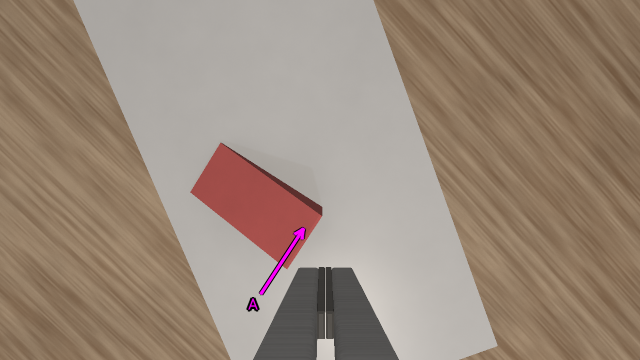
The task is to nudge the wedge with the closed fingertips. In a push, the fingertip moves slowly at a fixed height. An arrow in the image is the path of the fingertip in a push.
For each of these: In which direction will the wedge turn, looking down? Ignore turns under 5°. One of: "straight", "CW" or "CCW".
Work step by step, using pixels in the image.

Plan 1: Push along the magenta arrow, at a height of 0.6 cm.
Center of mass: (269, 211)
Path: (261, 293) to (303, 229)
Looking along the push, its line passes 3.0 cm right of the center of mass.
Pushing on the right turns it counterclockwise.
Answer: CCW
